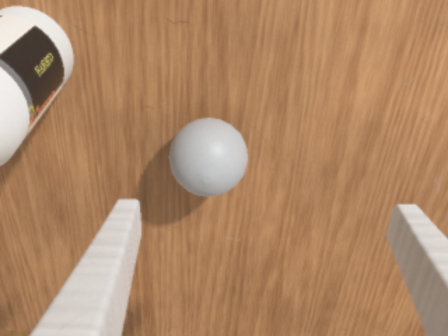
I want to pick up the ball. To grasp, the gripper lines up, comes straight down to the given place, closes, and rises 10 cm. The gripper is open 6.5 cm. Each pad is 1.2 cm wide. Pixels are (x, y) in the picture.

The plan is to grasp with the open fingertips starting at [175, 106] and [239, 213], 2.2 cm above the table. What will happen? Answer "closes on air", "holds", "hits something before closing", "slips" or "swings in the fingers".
holds
